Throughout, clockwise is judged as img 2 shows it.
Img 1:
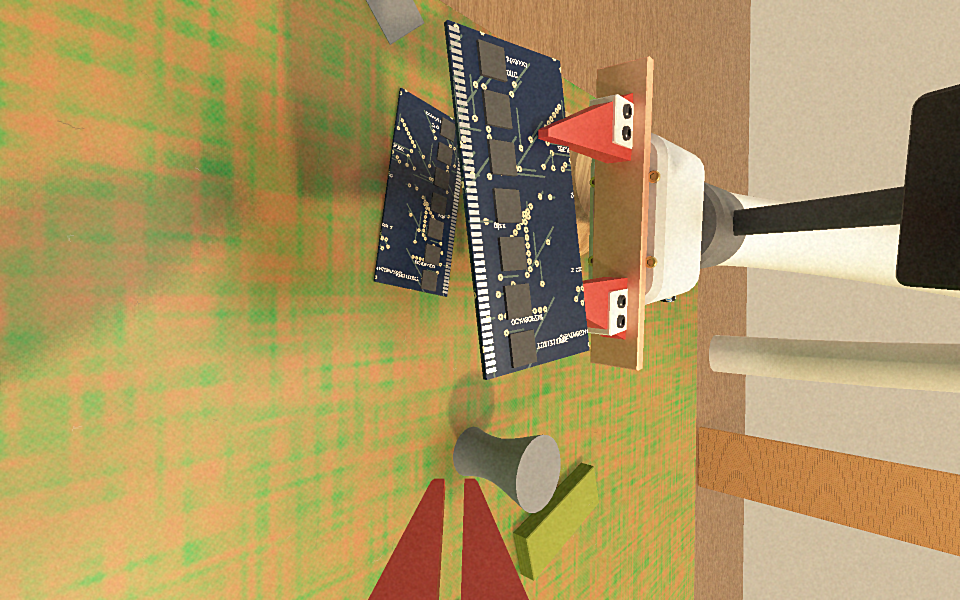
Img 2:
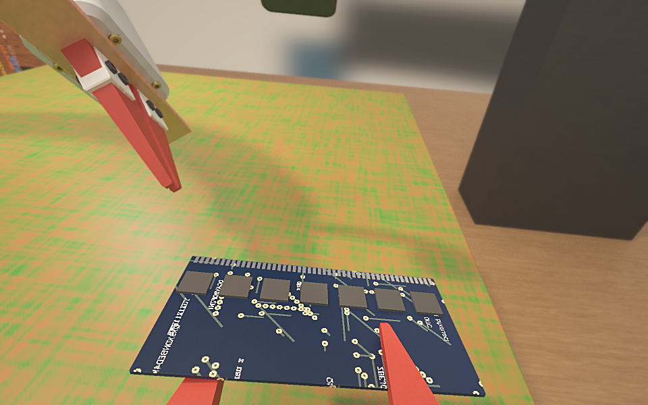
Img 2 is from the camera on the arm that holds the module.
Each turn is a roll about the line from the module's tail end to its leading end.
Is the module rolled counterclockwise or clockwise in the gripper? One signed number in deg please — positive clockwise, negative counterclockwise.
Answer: 8
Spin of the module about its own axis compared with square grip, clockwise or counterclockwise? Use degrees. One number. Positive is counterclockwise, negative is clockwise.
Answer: -8
